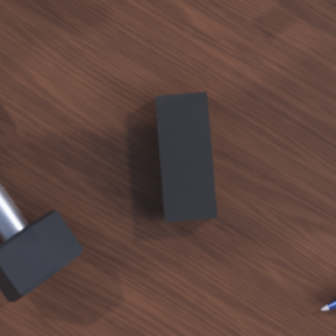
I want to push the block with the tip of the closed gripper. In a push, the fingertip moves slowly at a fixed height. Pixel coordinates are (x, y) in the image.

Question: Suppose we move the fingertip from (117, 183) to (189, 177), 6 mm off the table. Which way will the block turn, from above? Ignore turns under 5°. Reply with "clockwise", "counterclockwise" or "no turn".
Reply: counterclockwise
